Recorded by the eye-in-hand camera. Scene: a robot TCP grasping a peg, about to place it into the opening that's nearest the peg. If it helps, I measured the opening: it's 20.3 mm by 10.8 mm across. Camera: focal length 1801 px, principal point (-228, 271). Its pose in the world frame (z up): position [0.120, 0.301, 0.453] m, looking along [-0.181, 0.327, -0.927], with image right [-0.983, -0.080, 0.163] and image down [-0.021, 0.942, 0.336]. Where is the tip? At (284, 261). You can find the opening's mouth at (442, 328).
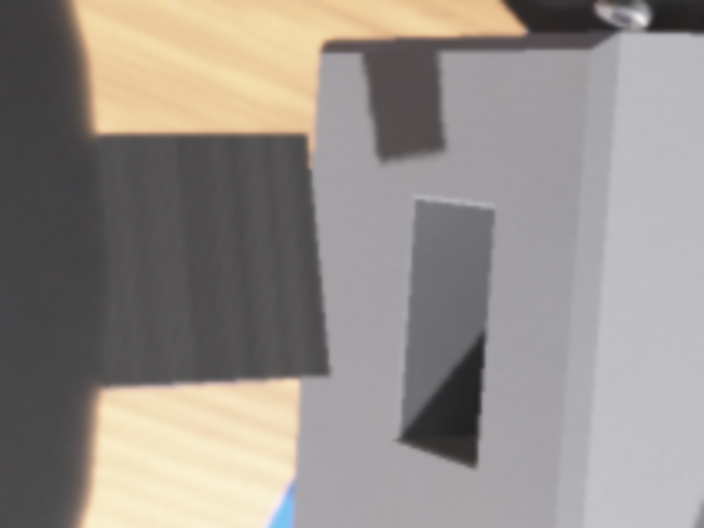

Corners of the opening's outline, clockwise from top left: (411, 198), (492, 208), (474, 464), (396, 437)
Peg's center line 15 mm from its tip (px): (115, 265)
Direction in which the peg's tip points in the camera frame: [0.95, -0.03, 0.31]
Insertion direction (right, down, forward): [0.97, 0.00, 0.24]
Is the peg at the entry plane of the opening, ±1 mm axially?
No
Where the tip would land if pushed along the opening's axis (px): (443, 261)
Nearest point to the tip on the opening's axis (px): (283, 329)
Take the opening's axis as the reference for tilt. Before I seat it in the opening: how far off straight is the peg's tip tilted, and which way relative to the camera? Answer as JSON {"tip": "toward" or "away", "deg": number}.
{"tip": "away", "deg": 4}
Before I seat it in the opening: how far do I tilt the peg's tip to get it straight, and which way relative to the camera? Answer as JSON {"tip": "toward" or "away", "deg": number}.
{"tip": "toward", "deg": 4}
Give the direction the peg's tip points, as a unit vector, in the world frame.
[-0.99, 0.00, -0.14]
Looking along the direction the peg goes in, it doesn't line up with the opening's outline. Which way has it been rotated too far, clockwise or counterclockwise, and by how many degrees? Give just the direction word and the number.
counterclockwise 13
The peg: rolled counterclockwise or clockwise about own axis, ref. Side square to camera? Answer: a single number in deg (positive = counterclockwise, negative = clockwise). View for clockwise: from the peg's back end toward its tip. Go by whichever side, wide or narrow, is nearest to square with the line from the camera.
6
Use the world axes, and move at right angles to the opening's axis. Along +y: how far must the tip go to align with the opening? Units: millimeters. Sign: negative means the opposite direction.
5.2
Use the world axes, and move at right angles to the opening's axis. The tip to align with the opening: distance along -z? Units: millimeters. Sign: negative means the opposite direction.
-1.7
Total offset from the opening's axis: 5.4 mm
